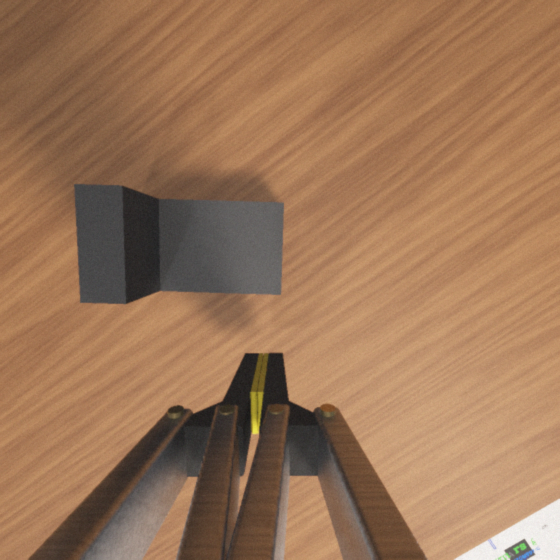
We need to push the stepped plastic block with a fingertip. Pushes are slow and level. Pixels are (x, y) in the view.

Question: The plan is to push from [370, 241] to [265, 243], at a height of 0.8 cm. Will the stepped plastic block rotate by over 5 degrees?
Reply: No.
